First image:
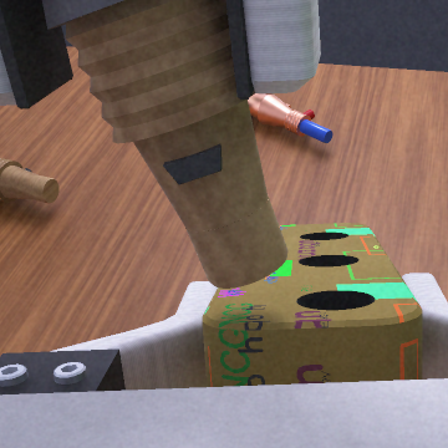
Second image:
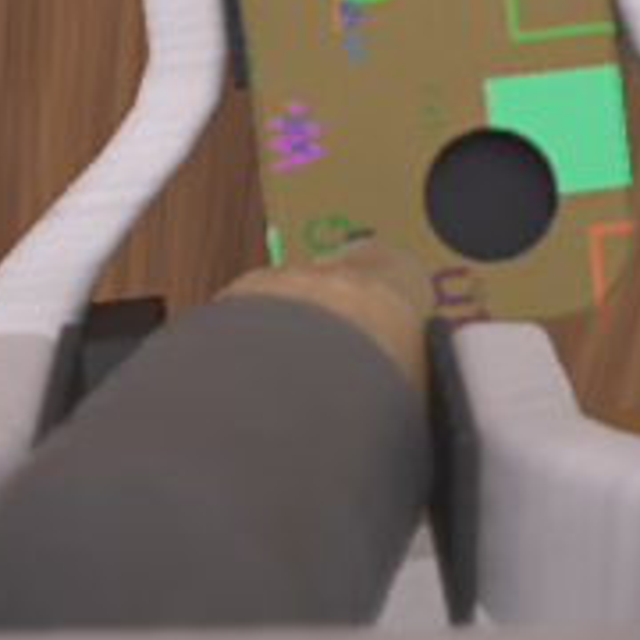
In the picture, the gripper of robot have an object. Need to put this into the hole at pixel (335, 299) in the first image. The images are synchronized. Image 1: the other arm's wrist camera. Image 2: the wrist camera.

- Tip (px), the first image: [249, 267]
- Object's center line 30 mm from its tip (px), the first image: [166, 59]
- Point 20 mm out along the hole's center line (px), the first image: [332, 172]
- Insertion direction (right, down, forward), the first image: [0.04, 0.97, 0.23]
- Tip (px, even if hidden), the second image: [369, 306]
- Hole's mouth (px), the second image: [490, 195]
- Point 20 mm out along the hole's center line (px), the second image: [521, 187]
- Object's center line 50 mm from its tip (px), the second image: [220, 522]
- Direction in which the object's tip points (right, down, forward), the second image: [0.25, -0.30, 0.92]
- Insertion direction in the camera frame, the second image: [0.01, -0.05, 1.00]
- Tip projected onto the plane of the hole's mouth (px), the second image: [364, 303]
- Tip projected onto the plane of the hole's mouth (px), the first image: [252, 317]
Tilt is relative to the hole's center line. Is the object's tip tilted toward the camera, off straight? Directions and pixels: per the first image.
No.
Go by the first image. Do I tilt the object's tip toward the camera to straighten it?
Yes.
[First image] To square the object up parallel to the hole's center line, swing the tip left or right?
Left
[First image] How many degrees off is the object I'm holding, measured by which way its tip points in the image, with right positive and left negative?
16°
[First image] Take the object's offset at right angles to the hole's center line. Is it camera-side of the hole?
Yes.
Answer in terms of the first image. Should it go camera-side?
No.
